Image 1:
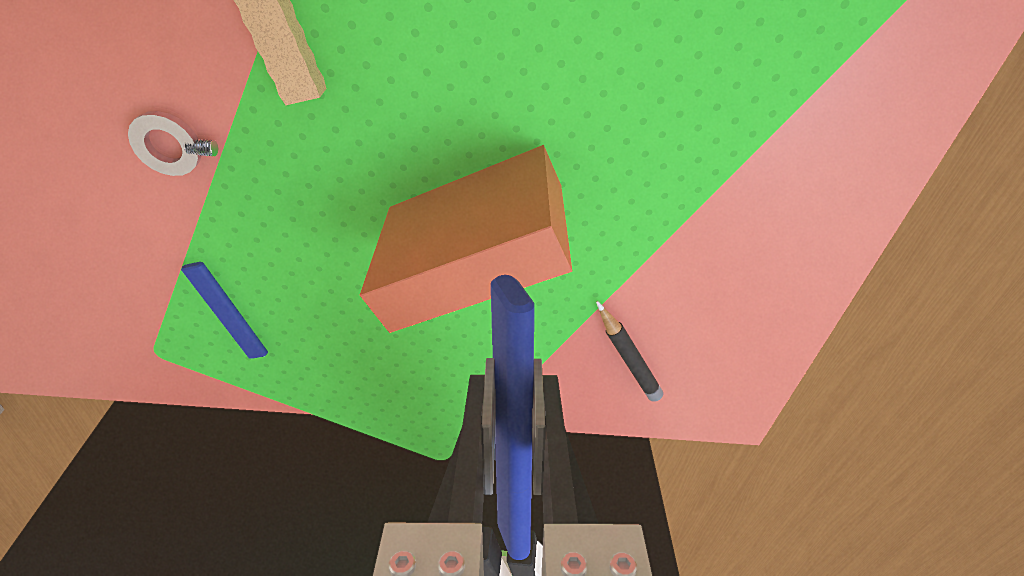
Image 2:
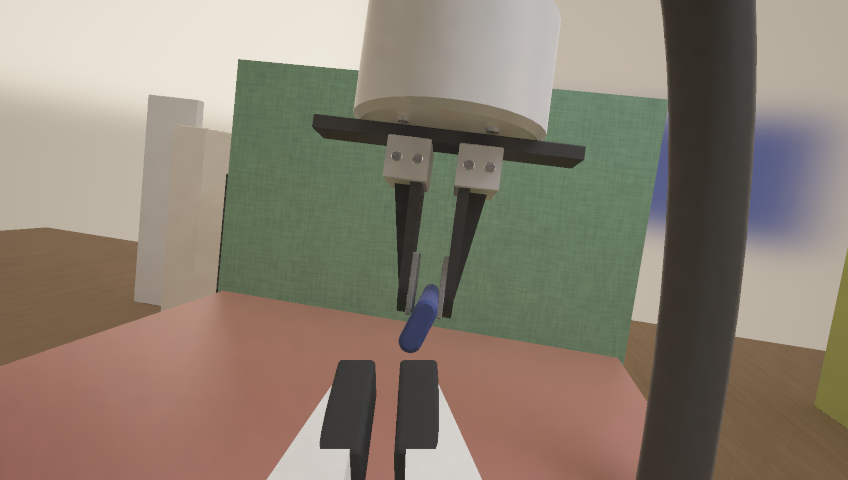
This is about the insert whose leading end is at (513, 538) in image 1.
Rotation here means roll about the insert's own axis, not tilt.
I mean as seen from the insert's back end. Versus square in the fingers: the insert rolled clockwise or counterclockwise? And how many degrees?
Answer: Counterclockwise, 20 degrees
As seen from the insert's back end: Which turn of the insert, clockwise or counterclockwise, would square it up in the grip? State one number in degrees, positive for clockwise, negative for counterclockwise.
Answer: 20
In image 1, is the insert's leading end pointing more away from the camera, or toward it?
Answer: Away
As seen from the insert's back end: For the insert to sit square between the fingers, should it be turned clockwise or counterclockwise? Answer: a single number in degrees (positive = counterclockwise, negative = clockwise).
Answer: -20
